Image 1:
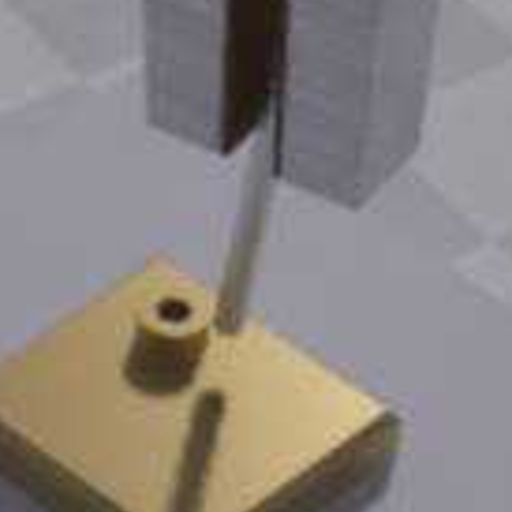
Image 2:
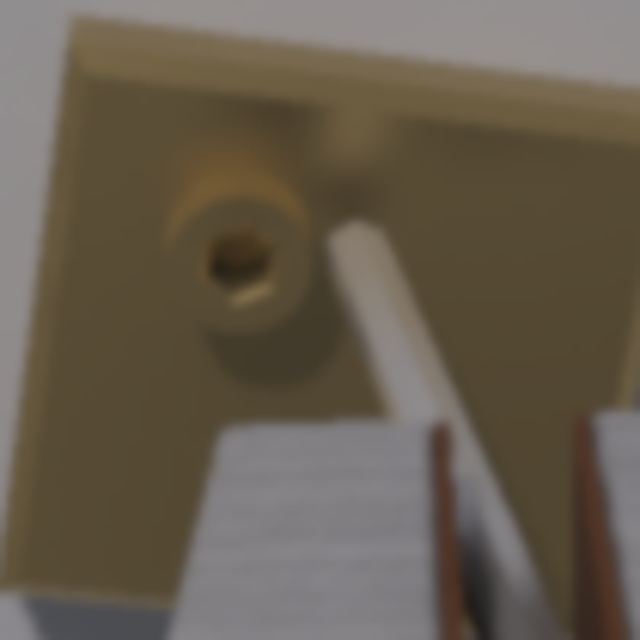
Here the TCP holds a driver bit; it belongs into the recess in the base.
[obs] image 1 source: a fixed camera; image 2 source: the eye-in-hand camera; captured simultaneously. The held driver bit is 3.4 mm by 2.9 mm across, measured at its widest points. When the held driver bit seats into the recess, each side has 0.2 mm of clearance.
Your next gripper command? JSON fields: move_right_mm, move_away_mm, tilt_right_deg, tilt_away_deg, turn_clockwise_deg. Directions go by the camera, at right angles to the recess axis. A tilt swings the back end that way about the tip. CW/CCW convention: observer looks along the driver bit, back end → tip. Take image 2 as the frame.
{"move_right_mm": -6.1, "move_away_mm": 0.5, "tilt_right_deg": -7, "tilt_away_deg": -3, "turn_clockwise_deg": 10}
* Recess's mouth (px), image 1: (174, 310)
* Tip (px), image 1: (228, 327)
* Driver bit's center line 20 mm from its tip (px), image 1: (256, 201)
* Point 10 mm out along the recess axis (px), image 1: (180, 240)
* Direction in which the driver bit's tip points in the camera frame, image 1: [-0.07, 0.67, 0.74]
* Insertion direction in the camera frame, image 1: [0.00, 0.74, 0.67]
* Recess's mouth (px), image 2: (240, 265)
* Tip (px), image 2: (355, 248)
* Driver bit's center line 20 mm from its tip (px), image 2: (427, 420)
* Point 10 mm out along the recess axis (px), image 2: (242, 340)
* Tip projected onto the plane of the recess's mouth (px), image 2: (354, 245)
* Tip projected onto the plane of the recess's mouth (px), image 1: (227, 330)
